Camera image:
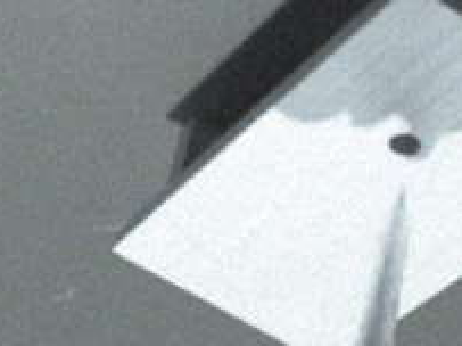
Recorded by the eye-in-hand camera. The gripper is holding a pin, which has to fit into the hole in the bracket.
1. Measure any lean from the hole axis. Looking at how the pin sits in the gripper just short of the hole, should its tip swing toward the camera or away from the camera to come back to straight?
Its tip should swing 9° toward the camera.

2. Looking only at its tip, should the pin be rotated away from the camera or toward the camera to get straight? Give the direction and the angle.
Toward the camera, 9°

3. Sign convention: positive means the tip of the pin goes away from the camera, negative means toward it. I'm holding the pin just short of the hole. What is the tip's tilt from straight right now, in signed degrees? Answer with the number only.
9

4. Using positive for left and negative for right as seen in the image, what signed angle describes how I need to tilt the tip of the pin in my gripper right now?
7°

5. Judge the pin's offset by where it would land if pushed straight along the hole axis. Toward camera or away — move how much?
2.5 mm toward the camera.

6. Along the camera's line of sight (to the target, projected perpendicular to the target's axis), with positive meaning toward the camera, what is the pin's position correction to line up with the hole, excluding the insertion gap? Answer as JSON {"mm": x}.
{"mm": 2.5}

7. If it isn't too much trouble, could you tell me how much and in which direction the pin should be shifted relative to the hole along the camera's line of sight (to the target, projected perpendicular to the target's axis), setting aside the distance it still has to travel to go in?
2.5 mm toward the camera
